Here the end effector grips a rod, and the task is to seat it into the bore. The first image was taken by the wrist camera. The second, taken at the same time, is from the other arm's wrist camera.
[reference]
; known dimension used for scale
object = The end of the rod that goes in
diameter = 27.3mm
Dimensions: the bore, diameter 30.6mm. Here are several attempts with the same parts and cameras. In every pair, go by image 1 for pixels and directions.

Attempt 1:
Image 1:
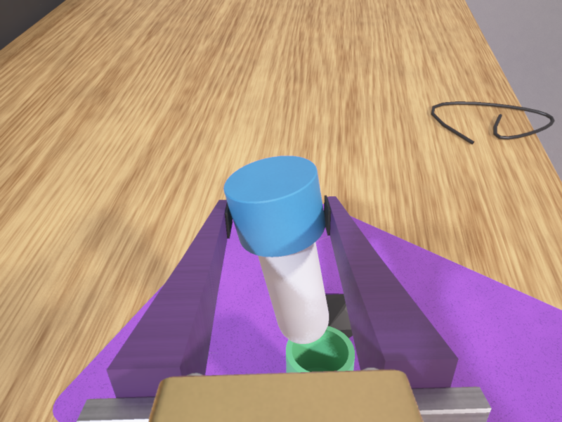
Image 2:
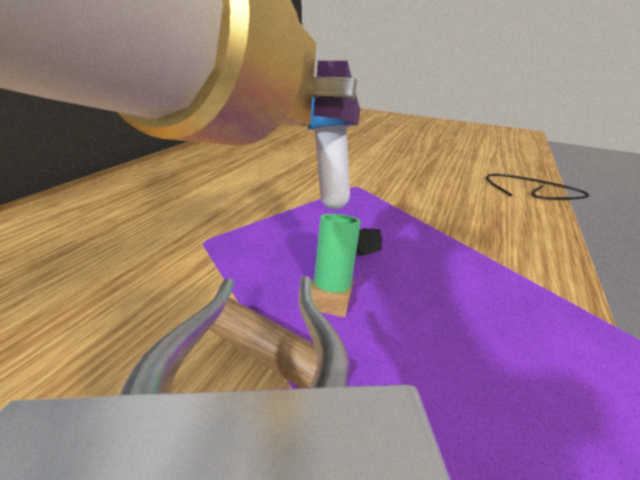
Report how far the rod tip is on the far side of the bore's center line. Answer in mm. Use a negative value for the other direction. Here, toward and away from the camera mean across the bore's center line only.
4
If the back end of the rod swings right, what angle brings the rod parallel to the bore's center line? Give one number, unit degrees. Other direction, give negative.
9
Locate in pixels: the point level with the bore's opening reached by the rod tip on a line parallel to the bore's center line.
(306, 343)

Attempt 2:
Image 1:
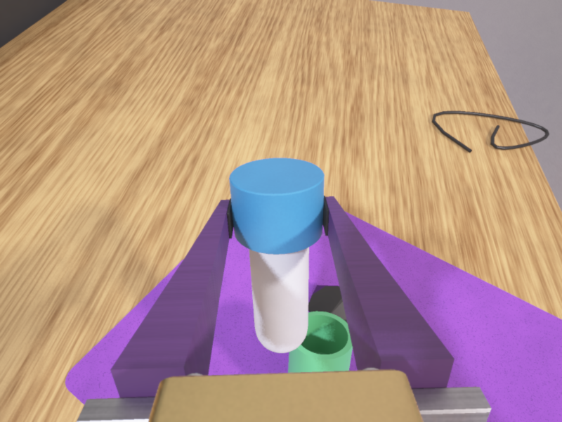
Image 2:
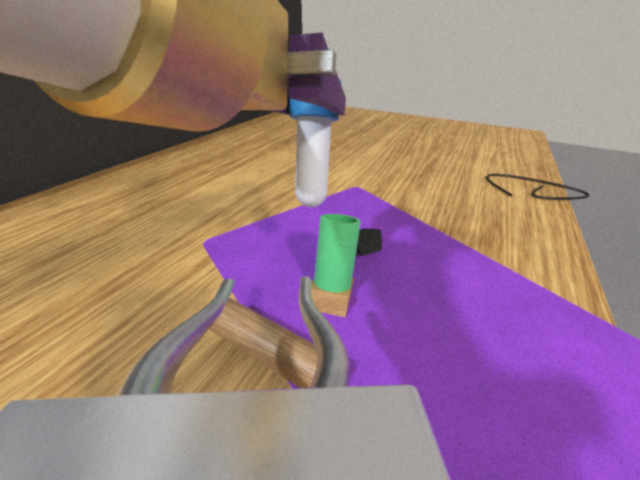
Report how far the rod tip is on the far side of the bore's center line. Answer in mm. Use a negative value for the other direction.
-20
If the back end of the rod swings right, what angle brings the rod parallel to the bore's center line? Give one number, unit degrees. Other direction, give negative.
3
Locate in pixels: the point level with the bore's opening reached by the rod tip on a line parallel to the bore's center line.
(281, 356)

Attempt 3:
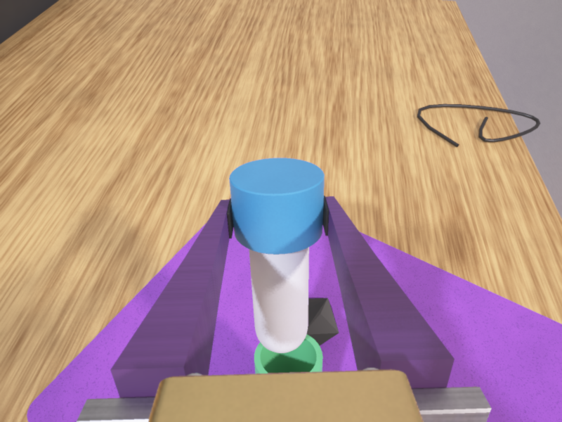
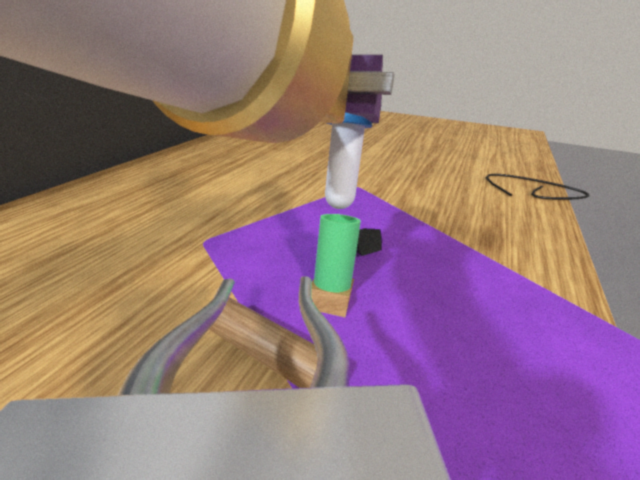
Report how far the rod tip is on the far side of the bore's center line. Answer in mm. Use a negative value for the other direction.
0
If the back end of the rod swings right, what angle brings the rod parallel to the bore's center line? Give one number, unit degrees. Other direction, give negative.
0
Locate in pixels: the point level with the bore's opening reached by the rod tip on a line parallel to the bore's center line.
(282, 355)

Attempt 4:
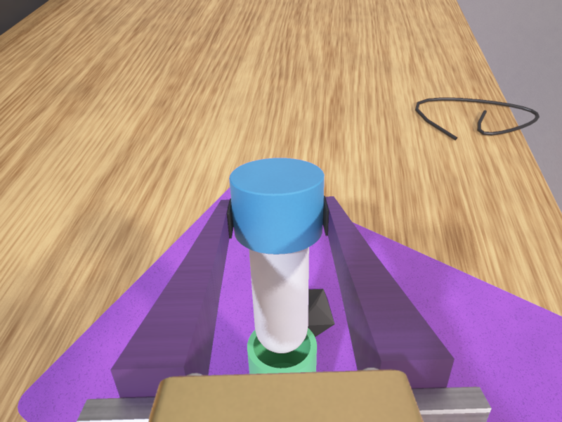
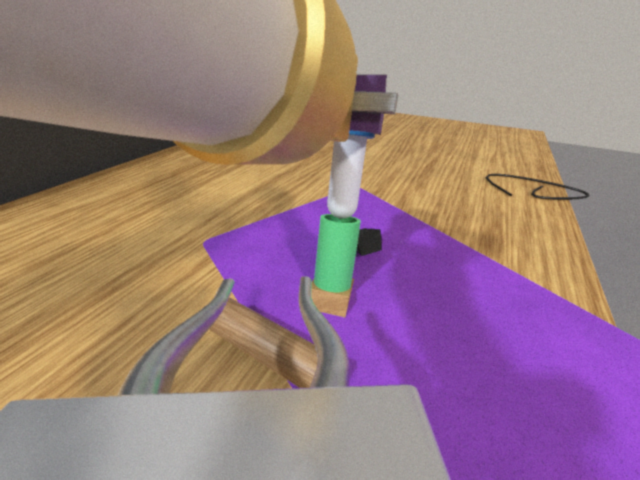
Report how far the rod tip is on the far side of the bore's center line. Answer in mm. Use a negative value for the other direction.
0
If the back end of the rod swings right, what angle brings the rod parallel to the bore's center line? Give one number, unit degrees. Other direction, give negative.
0
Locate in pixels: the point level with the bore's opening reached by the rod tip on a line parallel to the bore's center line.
(281, 344)
